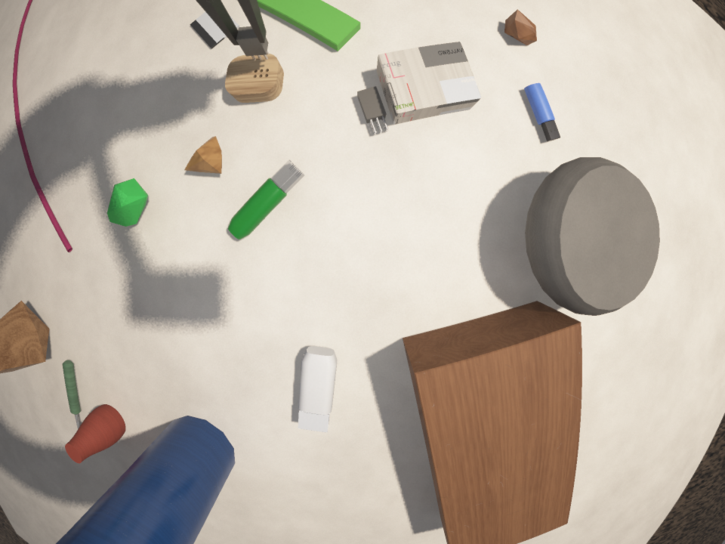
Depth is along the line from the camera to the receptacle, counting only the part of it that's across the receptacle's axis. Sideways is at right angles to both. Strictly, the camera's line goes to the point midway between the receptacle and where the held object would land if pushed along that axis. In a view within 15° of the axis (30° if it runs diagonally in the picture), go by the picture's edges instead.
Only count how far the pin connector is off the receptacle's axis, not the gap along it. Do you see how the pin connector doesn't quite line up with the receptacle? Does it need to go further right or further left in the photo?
It needs to go further left.

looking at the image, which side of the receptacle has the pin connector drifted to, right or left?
right

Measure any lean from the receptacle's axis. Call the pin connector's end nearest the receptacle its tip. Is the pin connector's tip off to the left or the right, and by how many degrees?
The left, 2°

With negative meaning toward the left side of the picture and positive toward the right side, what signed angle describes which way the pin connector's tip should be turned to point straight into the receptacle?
+2°

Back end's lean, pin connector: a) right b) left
a

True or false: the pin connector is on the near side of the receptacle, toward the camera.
False

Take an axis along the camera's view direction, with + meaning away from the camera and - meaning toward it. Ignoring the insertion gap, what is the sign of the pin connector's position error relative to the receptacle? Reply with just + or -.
+
